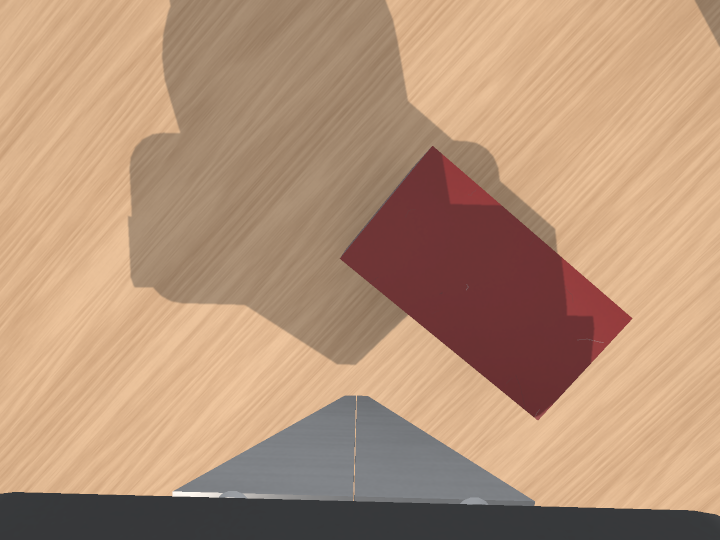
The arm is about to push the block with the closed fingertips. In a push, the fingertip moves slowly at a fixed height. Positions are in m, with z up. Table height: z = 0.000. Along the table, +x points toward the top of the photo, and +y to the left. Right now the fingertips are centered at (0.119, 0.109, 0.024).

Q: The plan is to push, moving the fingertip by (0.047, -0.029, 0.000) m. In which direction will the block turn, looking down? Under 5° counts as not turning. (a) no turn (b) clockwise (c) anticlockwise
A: b

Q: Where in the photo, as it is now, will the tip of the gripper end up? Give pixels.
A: (471, 245)

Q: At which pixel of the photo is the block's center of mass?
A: (468, 279)

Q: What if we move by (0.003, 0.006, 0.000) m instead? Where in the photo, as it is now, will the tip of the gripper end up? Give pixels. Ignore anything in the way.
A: (331, 409)
